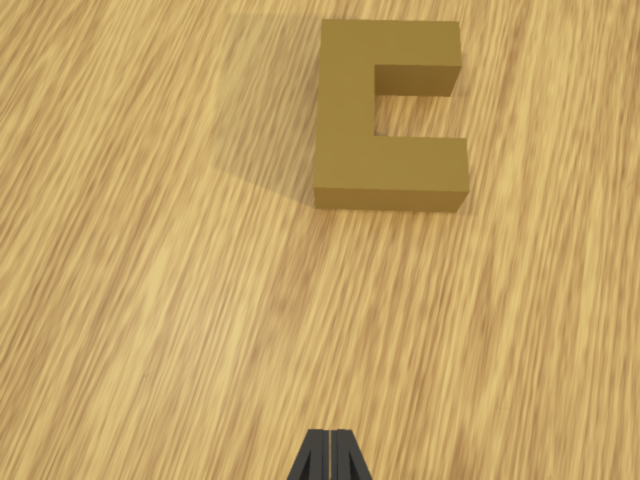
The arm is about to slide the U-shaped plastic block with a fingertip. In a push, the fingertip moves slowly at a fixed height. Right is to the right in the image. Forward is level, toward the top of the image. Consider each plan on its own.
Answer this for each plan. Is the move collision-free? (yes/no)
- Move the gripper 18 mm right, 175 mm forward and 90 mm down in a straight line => no
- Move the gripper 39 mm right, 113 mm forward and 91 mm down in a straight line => no
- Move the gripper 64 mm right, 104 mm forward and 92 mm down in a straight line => no
